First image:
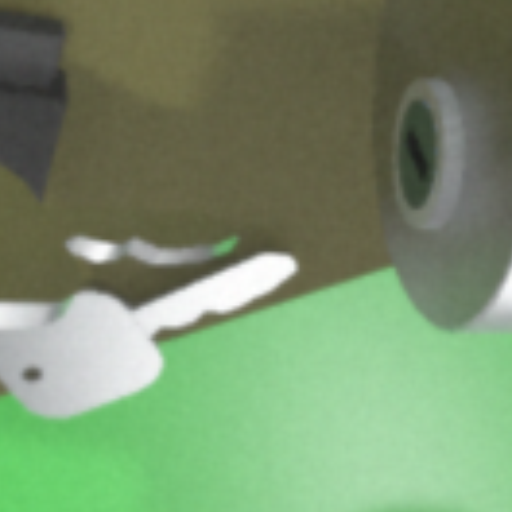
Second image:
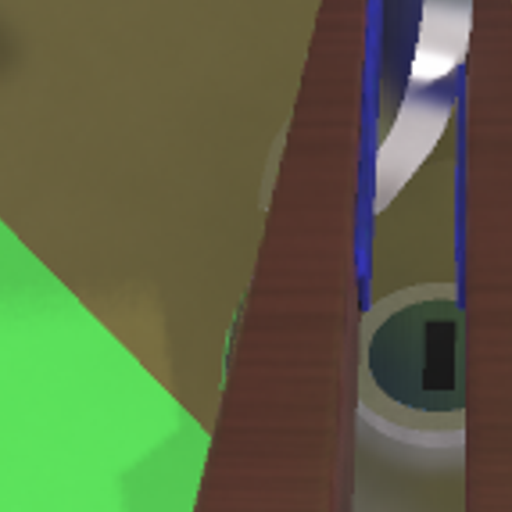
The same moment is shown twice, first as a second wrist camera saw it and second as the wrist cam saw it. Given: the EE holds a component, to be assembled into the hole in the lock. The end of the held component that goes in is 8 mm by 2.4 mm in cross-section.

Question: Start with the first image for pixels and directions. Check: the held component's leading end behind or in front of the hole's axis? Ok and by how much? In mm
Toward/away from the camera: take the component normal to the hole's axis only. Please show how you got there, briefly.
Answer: The first image: tip at (230, 237), hole at (417, 154)
The second image: tip at (272, 199), hole at (439, 354)
Let g be the gap along the axis, d the offset away from the first image's camera, and s the offset downward in the first image
s ≈ 10.9 mm
In the first image it looks 23.3 mm out along the axis: 0.94 g + 0.33 d - 0.01 s = 23.3
In the second image it looks -14.7 mm across the axis (right is positive): -0.59 d - 0.8 s = -14.7
Solving: g = 21.3 mm, d = 10.1 mm
=> behind, 10.1 mm
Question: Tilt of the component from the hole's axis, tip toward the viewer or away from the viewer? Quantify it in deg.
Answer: away, 29 deg
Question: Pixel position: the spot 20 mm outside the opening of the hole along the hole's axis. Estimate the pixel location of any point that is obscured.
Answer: (257, 152)
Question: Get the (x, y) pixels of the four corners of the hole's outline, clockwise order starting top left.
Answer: (411, 123), (429, 165), (423, 185), (405, 142)
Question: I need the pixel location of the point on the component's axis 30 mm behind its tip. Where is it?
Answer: (40, 235)
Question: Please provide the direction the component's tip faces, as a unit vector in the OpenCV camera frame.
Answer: [0.87, 0.02, 0.50]
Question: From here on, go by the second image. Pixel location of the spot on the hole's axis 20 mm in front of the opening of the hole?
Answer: (433, 213)
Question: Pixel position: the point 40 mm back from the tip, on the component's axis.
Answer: (390, 18)
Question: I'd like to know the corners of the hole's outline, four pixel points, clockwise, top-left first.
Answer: (424, 320), (456, 320), (454, 389), (422, 390)
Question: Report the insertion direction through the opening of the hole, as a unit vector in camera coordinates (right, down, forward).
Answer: [0.02, 0.77, 0.64]
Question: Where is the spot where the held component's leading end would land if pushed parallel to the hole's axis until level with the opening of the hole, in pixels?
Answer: (289, 349)
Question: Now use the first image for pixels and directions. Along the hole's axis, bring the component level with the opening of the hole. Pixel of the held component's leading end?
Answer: (390, 238)
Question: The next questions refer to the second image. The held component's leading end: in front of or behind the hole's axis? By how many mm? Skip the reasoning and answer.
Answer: behind, 2.3 mm
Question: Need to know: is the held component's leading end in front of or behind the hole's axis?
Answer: behind
